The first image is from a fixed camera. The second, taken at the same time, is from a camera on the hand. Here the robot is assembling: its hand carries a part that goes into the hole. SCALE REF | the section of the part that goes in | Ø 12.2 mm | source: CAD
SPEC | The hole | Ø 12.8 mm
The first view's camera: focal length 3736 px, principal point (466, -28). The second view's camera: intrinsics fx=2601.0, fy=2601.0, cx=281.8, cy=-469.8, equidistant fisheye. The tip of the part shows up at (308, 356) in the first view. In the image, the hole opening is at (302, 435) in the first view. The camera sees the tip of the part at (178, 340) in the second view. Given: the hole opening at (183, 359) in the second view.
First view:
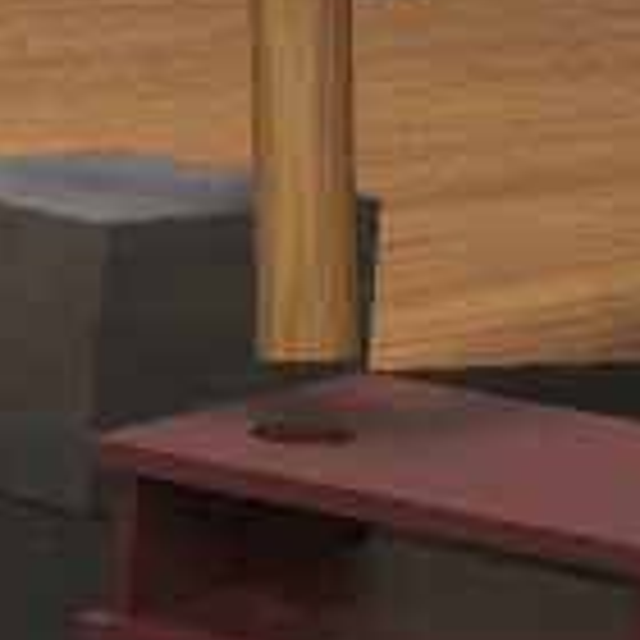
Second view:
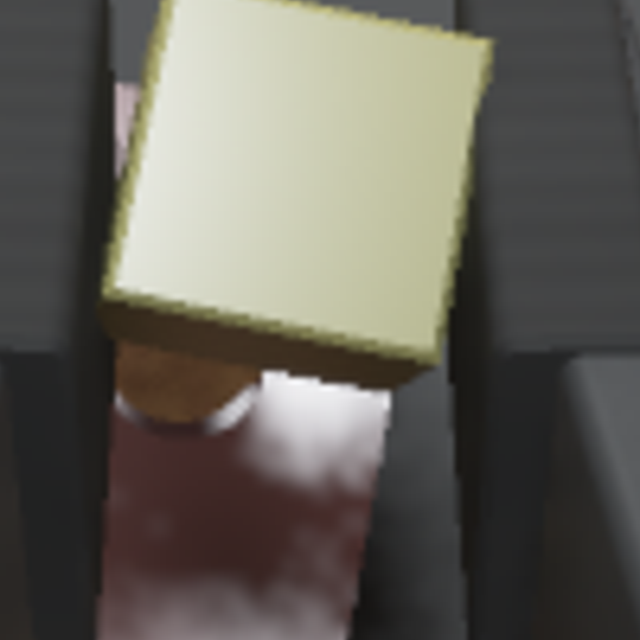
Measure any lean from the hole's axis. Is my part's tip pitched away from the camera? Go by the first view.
No.
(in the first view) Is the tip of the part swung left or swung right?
It's swung right.
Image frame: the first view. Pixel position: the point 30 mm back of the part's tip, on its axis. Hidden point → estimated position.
(302, 105)
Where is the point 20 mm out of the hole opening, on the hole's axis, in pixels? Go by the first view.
(314, 269)
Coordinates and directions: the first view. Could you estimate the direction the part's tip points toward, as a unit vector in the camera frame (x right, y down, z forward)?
[0.02, 1.00, -0.01]
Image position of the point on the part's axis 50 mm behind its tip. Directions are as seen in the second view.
(251, 240)
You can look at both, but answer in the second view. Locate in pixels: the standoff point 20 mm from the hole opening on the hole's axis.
(172, 315)
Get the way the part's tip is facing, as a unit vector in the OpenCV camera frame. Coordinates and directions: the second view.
[-0.12, 0.41, 0.90]
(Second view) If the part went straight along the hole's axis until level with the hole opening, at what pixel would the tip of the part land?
(183, 360)
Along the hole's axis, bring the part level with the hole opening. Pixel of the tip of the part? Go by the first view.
(302, 434)
